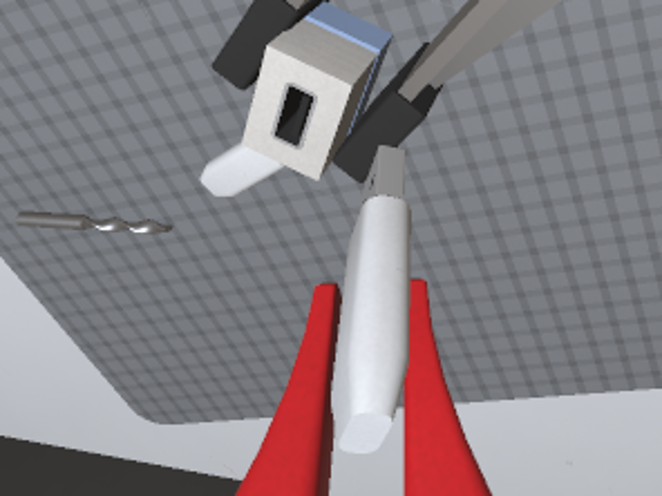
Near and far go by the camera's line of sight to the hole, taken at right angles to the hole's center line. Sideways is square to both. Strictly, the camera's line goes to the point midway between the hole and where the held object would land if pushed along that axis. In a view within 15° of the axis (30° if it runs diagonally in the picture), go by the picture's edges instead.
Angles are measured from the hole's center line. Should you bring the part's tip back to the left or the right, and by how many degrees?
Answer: The right, 17°
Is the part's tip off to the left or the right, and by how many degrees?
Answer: The left, 17°
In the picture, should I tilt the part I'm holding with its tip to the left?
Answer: No
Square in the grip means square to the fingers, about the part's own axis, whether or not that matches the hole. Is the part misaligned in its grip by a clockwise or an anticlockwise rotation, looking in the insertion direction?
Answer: Clockwise
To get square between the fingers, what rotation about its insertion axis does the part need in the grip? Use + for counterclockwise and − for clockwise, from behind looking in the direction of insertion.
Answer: 20°
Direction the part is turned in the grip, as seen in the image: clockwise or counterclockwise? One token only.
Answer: clockwise
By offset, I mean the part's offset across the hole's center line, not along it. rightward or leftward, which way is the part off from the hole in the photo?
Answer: rightward
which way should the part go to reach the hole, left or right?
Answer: left
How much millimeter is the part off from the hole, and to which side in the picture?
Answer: 18 mm to the right
